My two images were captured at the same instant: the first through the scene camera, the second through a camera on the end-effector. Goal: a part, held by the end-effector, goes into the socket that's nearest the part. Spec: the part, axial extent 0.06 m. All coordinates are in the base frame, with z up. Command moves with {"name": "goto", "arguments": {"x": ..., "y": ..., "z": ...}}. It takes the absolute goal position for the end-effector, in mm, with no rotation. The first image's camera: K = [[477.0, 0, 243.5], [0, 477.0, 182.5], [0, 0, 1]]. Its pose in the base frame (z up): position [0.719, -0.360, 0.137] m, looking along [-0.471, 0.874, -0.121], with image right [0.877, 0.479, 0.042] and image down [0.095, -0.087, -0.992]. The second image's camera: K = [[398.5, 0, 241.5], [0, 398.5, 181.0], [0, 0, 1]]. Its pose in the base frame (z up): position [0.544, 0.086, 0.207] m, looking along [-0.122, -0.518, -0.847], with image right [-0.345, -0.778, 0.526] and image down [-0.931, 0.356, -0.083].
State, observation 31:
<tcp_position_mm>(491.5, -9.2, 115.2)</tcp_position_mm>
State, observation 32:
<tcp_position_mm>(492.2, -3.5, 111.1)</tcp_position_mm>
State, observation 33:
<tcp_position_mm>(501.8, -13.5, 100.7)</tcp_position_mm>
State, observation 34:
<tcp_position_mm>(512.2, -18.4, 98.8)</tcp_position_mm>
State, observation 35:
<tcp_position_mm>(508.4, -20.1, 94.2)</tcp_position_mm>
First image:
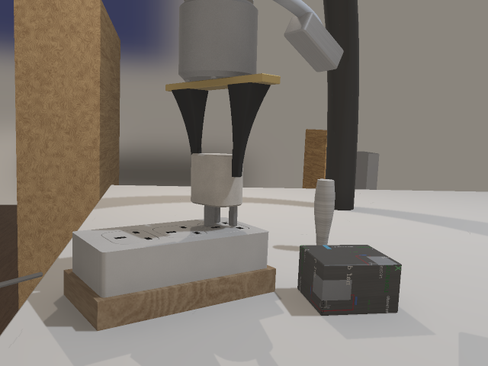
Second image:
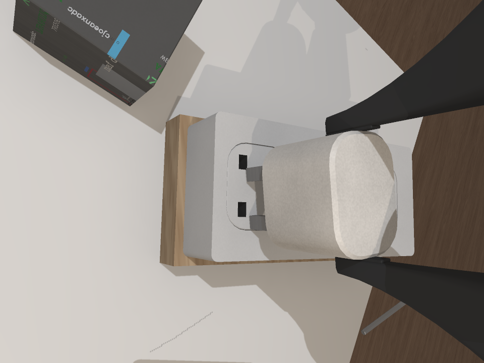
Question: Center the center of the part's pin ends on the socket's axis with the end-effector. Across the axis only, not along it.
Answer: {"name": "goto", "arguments": {"x": 514.3, "y": -18.1, "z": 94.2}}
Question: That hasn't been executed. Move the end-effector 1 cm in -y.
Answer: {"name": "goto", "arguments": {"x": 508.4, "y": -30.1, "z": 94.2}}
